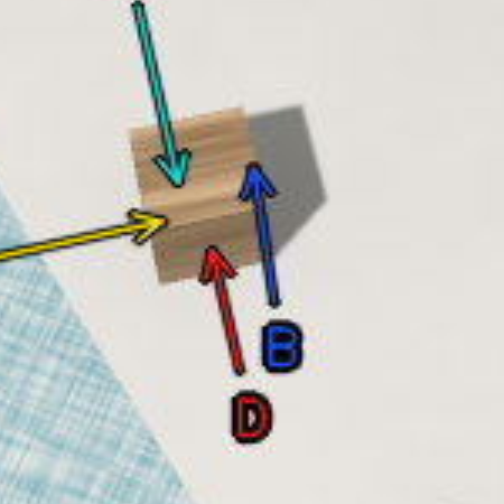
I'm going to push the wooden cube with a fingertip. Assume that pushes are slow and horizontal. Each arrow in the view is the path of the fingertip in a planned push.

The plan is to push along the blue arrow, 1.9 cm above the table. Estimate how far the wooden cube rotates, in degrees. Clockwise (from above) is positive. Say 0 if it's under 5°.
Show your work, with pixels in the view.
The push goes from [274, 302] to [253, 168].
In the view, it goes mostly up.
The center of mass is at [201, 196]. Projected to the push's height, it's at [198, 177].
The push's line passes right of the center of mass.
Pushing up, right of the center of mass, turns it counterclockwise.
Answer: -26
